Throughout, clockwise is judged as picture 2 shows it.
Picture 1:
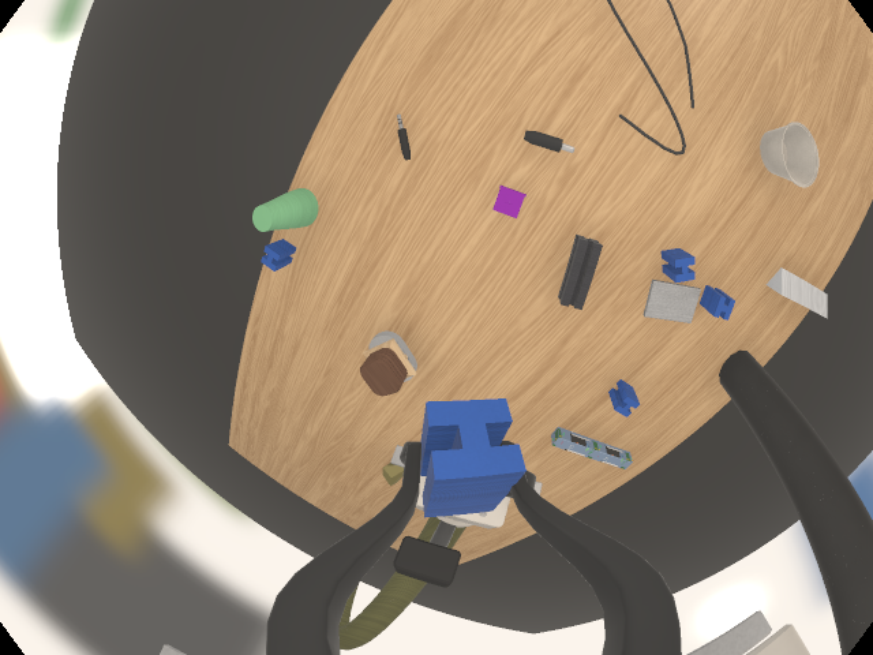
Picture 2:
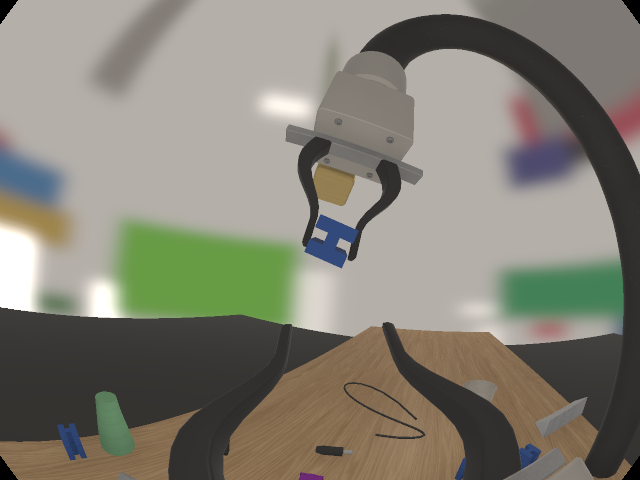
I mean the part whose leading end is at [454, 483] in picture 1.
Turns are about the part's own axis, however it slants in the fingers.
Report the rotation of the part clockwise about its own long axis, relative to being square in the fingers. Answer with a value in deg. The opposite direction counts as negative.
6.1
